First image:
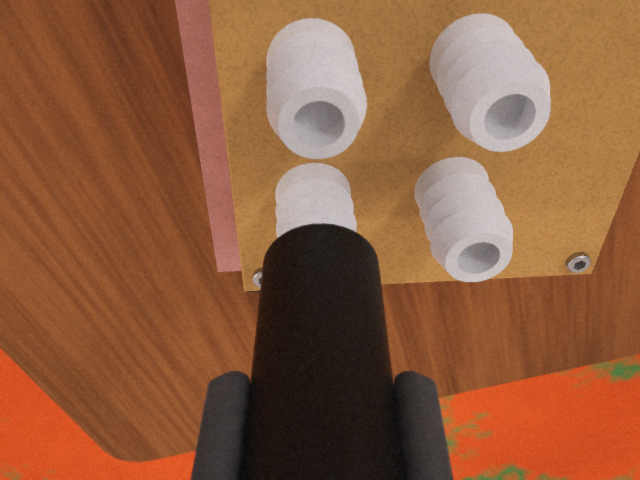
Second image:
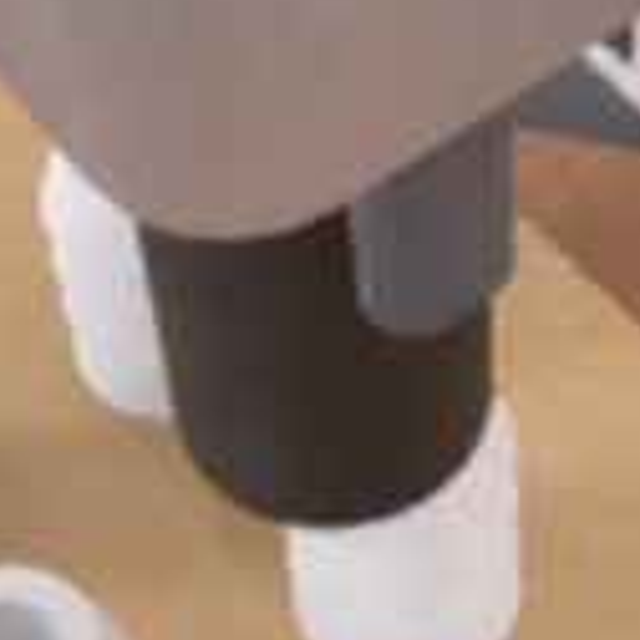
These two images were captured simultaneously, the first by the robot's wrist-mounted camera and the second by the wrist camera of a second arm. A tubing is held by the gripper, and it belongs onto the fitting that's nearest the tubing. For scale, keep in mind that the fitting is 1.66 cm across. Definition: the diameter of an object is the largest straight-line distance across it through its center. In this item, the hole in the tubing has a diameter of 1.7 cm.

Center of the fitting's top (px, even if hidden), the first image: (319, 266)
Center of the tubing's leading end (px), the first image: (320, 268)
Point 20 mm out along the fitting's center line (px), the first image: (327, 349)
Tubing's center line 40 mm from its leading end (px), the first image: (322, 476)
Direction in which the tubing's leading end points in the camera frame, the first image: [-0.01, -0.62, 0.79]
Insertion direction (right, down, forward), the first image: [-0.07, -0.64, 0.76]
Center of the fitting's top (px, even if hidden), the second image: (391, 403)
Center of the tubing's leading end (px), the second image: (333, 391)
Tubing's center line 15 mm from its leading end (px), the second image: (318, 255)
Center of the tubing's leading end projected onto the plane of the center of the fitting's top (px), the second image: (339, 439)
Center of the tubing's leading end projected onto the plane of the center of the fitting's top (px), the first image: (319, 248)
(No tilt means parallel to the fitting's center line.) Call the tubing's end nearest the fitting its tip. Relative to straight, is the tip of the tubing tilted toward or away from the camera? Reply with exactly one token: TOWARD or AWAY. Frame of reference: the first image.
AWAY
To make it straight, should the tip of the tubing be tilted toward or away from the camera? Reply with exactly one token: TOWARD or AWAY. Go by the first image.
TOWARD
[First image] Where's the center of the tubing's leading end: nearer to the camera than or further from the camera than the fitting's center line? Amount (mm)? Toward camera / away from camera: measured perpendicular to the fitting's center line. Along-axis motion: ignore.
Nearer, 4.5 mm
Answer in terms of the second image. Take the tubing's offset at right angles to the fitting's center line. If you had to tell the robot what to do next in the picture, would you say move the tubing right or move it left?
I'd say move it right.
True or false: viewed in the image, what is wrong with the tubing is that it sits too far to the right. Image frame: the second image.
False
